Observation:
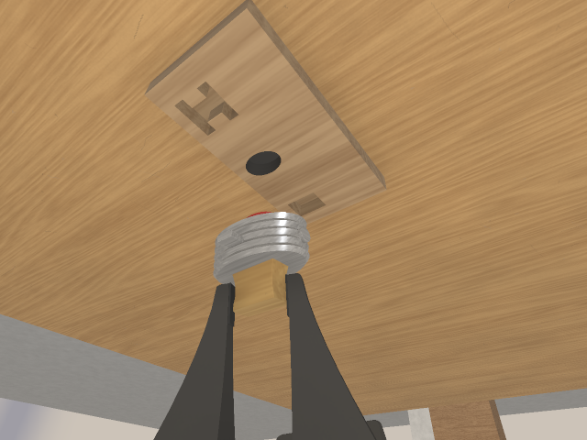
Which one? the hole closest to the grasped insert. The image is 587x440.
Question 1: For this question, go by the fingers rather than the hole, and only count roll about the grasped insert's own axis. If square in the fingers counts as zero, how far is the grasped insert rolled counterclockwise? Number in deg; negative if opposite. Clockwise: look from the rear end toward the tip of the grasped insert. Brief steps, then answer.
Across its tip, its midline runs from (245, 226) to (273, 213)
Square in the fingers, that would run from (241, 223) to (277, 216)
So it's rolled about 24° counterclockwise
Answer: 24
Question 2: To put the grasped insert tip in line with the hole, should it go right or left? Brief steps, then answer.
Tip at (259, 220), hole at (263, 163)
Gap along the axis ≈ 26.7 mm
Pushed straight in, it lands at (264, 173)
Its miss has a component of 1.8 px right
Scale that way ≈ 2.3 px/mm
Offset = 1.8 / 2.3 = 0.8 mm
Answer: Left
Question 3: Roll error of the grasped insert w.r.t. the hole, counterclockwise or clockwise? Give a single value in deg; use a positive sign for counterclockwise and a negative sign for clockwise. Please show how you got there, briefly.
Across its tip, its midline runs from (245, 226) to (273, 213)
Matched to the hole, that would run from (245, 226) to (273, 213)
So it's rolled about 0°
Answer: 0
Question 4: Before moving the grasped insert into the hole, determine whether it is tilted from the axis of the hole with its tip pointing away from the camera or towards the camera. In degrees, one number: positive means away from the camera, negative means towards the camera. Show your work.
If it were straight, the grasped insert would be seen about 51° from end-on
It's seen about 58° from end-on
Its rear end leans 58 - 51 = 7° away from the camera, so its tip points towards the camera
Answer: -7
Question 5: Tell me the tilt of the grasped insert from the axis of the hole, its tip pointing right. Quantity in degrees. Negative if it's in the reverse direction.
-6
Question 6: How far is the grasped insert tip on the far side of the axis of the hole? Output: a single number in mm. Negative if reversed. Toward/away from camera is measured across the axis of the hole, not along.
5.5
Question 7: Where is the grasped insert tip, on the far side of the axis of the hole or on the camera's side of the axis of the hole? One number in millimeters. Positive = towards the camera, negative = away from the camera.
-5.5
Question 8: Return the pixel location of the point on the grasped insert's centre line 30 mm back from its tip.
(260, 291)
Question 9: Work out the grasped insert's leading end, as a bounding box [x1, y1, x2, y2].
[243, 211, 275, 227]
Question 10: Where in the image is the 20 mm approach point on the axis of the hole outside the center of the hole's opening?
(259, 198)
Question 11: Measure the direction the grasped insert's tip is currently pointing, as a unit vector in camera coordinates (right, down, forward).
[-0.06, -0.84, 0.53]
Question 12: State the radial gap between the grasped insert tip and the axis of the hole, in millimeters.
5.5 mm
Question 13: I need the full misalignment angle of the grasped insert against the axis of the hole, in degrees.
8 deg
